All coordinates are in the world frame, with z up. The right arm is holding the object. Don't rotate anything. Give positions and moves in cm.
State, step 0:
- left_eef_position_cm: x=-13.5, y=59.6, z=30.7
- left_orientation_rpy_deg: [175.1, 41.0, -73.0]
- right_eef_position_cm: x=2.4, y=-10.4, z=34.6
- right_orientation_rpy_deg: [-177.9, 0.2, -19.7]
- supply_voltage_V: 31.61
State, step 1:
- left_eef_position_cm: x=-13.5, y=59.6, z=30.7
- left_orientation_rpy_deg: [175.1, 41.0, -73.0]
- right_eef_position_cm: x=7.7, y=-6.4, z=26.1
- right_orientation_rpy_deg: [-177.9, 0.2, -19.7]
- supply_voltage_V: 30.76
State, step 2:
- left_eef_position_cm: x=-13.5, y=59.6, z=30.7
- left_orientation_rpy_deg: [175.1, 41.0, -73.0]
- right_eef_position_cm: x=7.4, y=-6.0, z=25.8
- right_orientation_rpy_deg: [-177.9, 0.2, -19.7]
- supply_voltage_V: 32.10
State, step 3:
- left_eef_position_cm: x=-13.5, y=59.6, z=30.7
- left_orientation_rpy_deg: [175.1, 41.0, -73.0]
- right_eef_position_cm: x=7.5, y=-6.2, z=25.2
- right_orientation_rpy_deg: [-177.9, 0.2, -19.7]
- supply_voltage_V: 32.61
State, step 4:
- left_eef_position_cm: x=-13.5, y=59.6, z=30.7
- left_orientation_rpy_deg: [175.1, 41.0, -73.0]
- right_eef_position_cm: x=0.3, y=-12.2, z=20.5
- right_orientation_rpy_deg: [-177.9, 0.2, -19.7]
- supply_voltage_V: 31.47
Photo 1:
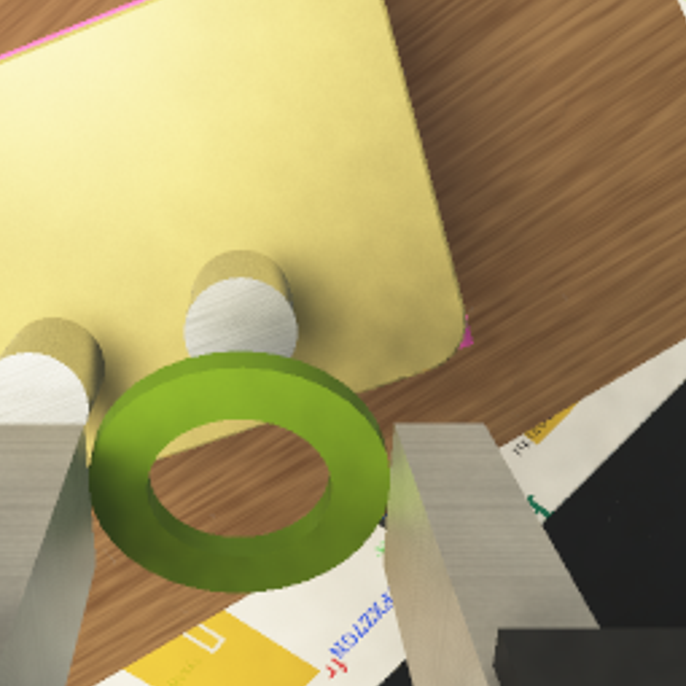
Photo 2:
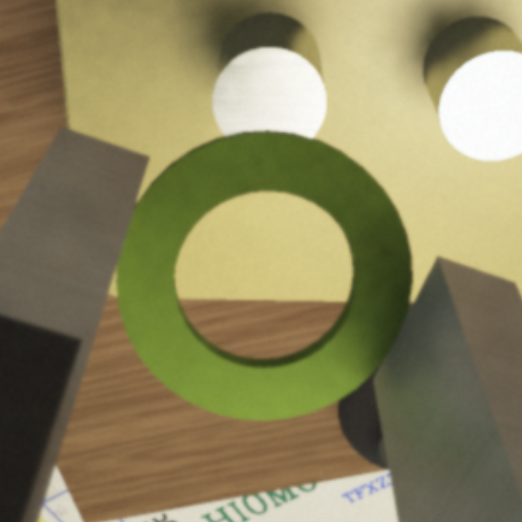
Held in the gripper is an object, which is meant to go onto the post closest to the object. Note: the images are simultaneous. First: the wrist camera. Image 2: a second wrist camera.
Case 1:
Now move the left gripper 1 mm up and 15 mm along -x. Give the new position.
x=-15.0, y=59.6, z=30.8
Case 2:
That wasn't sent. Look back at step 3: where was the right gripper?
x=7.5, y=-6.2, z=25.2
